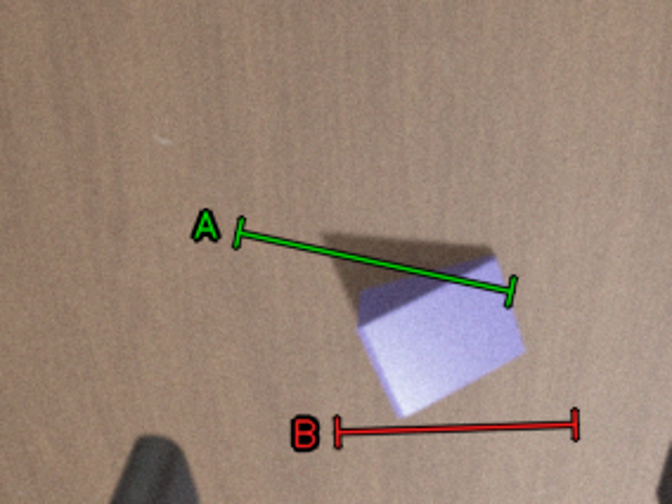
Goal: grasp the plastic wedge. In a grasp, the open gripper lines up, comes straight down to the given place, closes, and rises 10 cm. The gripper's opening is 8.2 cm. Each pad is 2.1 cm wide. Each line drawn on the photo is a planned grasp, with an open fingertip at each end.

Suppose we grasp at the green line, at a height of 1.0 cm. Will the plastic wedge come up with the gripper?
No.
